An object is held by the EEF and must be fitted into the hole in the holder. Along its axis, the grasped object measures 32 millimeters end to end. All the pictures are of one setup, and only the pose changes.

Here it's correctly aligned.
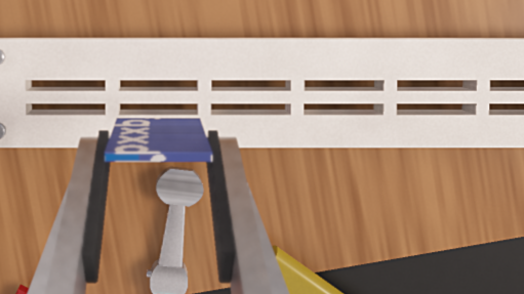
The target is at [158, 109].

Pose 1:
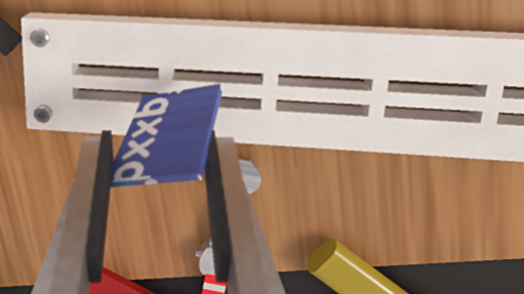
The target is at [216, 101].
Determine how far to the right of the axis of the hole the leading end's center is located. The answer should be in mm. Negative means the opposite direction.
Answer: -10
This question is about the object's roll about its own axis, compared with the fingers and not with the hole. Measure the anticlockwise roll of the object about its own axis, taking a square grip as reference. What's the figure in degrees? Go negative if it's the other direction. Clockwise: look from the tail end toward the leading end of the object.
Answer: 23
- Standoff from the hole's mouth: 4 mm
